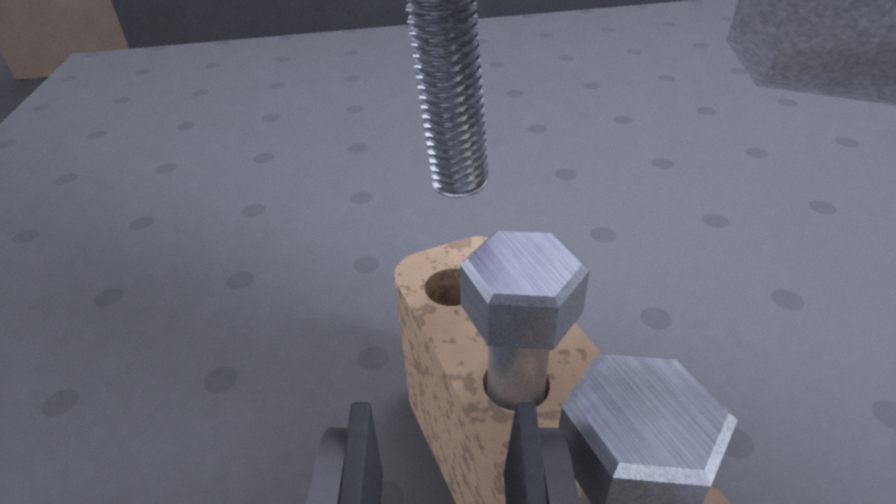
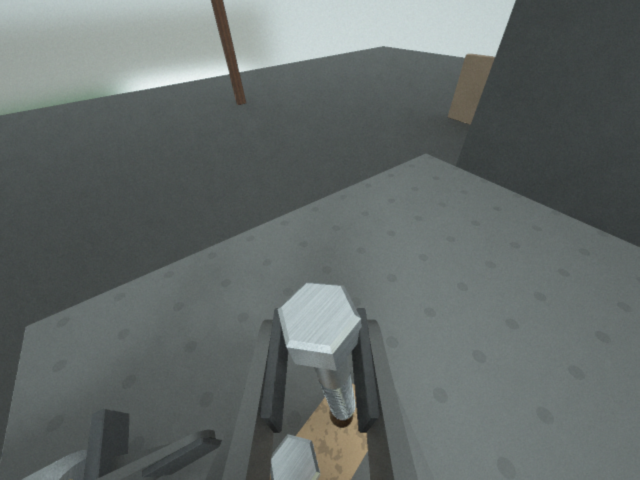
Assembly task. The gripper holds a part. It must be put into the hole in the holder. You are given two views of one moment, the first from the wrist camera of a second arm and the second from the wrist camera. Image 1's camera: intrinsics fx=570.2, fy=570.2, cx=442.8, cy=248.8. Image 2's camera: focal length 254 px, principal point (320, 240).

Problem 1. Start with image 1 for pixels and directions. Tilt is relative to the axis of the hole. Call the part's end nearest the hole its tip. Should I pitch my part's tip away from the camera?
No.
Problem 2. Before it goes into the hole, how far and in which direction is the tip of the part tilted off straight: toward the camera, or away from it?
4° away from the camera
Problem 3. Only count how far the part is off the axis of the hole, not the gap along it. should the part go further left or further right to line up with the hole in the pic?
further left
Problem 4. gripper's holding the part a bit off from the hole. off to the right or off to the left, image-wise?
to the right
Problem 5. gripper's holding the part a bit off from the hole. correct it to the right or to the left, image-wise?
to the left
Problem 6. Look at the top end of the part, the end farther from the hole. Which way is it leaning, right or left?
Left
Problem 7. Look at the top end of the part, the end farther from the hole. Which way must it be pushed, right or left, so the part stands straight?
Right
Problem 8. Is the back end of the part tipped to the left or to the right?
left
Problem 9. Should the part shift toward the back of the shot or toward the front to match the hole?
Toward the back
